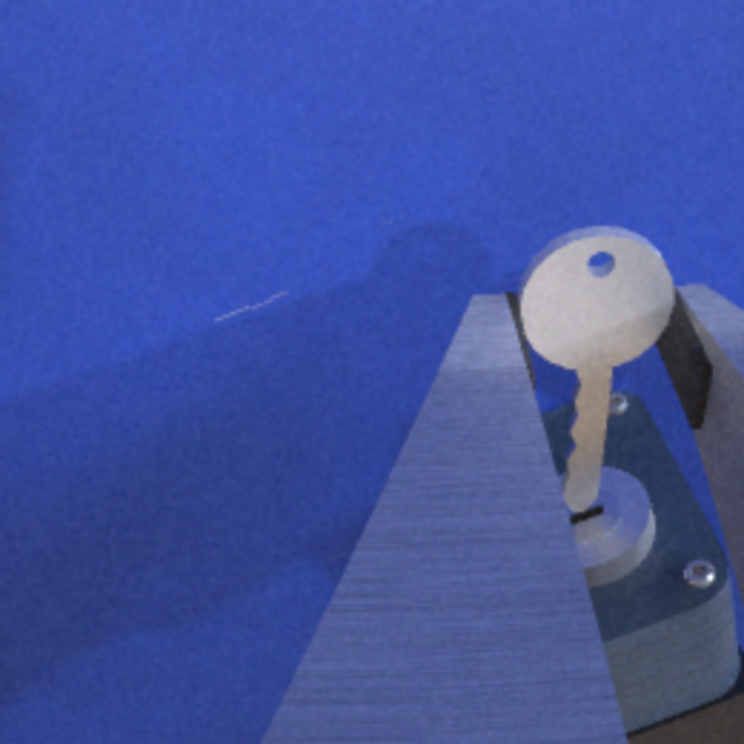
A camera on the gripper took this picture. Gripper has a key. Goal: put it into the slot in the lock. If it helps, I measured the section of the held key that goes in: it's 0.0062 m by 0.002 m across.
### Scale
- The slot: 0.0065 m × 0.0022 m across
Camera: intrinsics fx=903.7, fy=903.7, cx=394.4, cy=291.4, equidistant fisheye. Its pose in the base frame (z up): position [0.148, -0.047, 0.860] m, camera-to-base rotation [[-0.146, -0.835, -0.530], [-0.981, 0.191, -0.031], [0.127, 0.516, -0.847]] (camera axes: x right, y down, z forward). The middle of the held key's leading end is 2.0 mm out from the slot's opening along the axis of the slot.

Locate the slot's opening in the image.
(585, 515)

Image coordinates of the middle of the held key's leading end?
(577, 508)

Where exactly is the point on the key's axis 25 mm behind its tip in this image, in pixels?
(588, 391)

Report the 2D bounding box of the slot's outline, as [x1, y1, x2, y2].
[566, 504, 605, 526]

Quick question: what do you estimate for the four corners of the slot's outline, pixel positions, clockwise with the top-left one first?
(566, 517), (601, 504), (605, 513), (569, 526)

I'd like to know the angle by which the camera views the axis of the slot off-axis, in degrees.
41

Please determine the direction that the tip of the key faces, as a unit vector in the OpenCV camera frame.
[0.05, 0.86, 0.51]

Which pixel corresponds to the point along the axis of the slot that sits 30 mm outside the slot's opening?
(546, 389)

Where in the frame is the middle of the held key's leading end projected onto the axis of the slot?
(583, 507)

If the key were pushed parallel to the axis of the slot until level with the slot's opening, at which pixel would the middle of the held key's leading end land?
(579, 515)

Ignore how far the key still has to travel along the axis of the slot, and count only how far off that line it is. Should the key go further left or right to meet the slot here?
right

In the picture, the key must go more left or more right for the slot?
More right

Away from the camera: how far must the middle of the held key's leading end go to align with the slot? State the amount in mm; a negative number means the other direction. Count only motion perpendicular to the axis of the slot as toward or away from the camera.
-0.4

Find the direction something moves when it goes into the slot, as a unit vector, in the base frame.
[-0.98, -0.19, 0.00]

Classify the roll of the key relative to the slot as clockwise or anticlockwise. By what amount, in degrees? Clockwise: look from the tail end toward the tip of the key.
7° clockwise

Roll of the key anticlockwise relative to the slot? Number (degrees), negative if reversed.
-7

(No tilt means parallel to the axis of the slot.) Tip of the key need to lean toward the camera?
No

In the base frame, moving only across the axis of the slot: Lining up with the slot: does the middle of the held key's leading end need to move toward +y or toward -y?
-y

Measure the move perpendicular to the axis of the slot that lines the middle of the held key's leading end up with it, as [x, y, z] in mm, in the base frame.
[0.2, -1.0, 0.4]

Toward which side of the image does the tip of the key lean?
Left

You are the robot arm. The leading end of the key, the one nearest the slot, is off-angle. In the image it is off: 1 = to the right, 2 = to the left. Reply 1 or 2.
2
